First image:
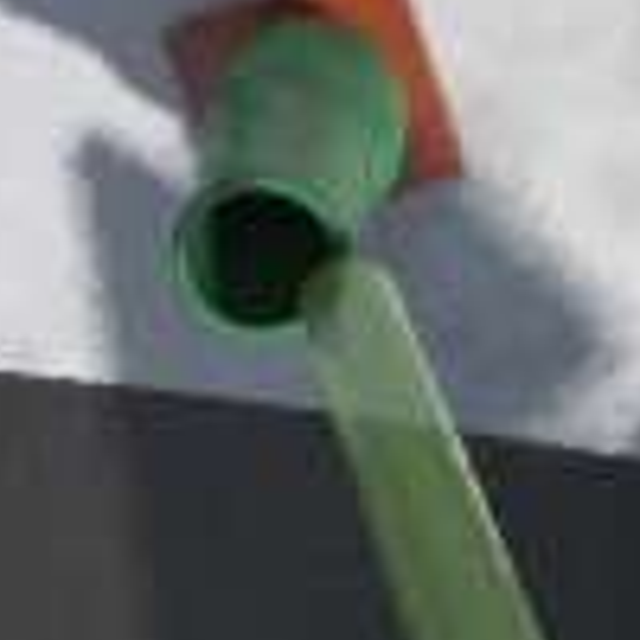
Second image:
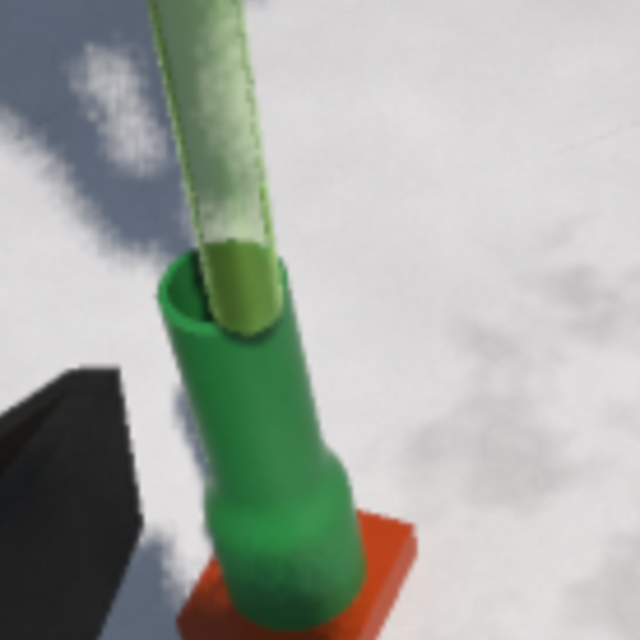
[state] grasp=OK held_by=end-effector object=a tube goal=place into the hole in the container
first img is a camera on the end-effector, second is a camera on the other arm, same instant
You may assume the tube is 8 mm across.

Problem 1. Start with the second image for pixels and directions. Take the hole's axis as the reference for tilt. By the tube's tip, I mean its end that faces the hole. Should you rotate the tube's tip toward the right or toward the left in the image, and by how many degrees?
Toward the right, 2°
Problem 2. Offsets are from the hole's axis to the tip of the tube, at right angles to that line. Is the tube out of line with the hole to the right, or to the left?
right
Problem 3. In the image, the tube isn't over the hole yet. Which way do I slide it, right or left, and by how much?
Left, 2 mm
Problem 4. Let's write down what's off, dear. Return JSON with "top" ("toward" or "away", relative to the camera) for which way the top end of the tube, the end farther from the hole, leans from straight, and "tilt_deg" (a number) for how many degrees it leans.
{"top": "toward", "tilt_deg": 14}
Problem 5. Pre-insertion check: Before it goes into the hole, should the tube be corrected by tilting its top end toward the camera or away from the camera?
Its top end should be tilted 14° away from the camera.
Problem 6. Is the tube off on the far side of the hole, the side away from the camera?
No
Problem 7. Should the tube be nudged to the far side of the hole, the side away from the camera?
Yes
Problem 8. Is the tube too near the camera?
Yes
